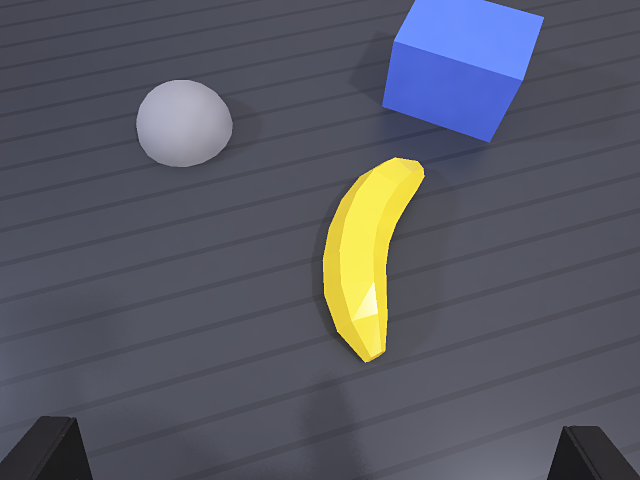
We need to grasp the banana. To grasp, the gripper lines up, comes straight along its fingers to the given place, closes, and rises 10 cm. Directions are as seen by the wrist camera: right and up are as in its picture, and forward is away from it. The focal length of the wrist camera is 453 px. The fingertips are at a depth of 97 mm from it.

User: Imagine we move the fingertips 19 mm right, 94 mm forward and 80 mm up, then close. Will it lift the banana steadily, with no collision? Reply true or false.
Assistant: false

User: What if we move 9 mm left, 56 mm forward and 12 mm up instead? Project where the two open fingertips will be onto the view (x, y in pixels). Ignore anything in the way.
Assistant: (146, 342) and (439, 347)

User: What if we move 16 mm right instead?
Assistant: (160, 458) and (622, 467)

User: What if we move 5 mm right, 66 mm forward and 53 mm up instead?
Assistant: (196, 223) and (471, 228)
